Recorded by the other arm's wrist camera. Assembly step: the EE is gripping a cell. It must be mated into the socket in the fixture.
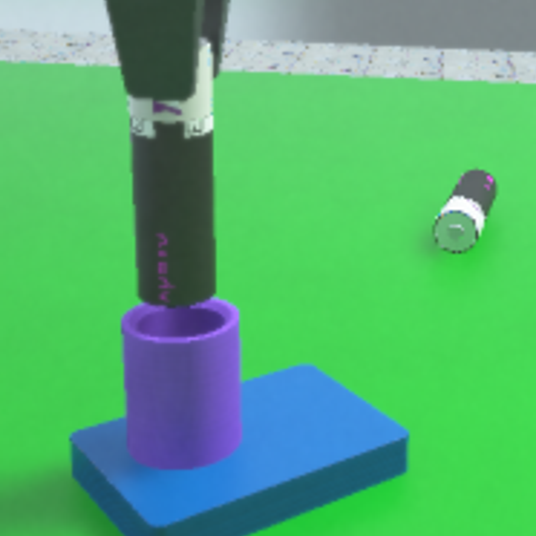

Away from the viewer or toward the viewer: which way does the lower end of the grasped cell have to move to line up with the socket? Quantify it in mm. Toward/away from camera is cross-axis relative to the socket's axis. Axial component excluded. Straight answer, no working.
toward, 0.7 mm
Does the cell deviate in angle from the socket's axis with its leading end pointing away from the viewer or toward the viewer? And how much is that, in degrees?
0°
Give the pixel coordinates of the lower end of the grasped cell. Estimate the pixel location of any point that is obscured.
(177, 293)
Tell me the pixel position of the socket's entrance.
(181, 317)
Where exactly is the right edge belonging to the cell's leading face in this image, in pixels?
(216, 291)
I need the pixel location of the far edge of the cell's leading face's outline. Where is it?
(176, 279)
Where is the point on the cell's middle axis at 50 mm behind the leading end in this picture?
(171, 116)
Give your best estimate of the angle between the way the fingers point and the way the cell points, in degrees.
0°
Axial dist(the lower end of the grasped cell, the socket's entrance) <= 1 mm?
no
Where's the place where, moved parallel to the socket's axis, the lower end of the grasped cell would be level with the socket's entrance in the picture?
(178, 316)
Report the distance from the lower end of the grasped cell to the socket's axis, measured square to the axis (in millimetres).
1.0 mm
